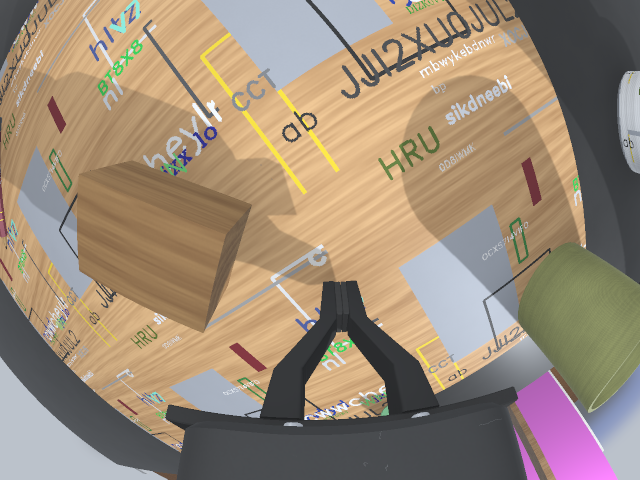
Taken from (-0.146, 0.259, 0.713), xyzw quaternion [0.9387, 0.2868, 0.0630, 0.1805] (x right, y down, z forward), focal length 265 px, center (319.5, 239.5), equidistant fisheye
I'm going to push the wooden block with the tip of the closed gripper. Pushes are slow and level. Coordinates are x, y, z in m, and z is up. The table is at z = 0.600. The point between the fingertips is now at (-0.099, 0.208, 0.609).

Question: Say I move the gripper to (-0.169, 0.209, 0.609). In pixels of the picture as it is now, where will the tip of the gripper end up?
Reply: (206, 210)

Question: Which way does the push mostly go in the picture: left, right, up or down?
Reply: left

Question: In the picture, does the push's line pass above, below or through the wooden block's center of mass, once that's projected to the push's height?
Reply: Above it

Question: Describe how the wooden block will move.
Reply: It slides, and turns counterclockwise by about 15° (seen from above).
